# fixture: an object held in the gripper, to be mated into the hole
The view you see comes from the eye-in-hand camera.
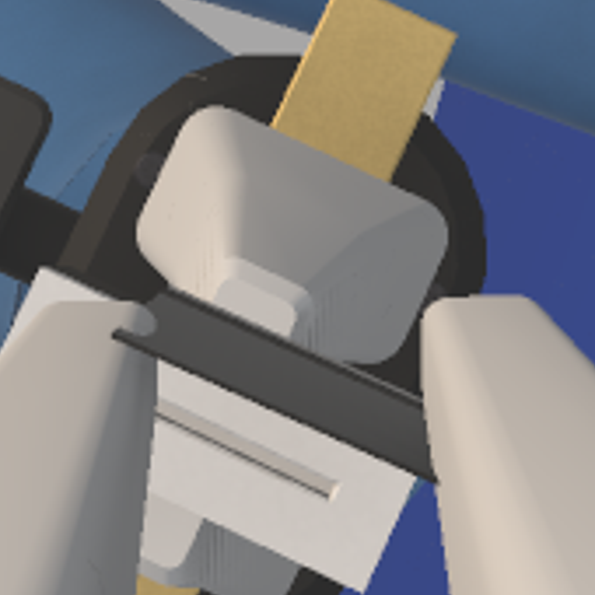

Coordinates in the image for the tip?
(298, 346)
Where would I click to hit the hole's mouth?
(200, 429)
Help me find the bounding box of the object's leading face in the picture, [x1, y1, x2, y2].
[170, 286, 427, 407]
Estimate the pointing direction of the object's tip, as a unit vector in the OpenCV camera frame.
[0.02, 0.06, 1.00]
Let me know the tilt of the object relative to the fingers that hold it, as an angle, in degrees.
16.0°
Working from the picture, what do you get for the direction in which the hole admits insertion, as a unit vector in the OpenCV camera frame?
[0.01, 0.09, 1.00]
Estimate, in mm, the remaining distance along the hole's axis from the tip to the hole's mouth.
Hard to tell from nearly end-on: probably 0 to 14 mm. A side view would help.
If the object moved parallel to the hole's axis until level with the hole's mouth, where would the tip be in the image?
(298, 345)
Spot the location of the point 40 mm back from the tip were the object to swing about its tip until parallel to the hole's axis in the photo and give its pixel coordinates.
(301, 375)
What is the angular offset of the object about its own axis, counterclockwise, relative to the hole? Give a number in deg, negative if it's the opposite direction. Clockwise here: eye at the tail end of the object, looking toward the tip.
1.1
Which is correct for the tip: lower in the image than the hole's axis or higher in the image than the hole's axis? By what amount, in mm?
Higher, 6.3 mm
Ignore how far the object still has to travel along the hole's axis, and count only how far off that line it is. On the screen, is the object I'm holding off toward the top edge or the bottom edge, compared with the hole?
top
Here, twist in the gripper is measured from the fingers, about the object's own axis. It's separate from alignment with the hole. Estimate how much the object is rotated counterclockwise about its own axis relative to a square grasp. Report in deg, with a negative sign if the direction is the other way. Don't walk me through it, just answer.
-24.8
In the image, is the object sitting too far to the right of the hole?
Yes
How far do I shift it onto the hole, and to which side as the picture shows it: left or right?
7.4 mm to the left
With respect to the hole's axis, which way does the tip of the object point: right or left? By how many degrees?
Right, 0.6°
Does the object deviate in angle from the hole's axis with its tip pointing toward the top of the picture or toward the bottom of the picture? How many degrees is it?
Up, 2.0°
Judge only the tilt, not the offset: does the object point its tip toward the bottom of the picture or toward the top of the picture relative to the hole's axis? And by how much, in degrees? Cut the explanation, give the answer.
Up, 2.0°
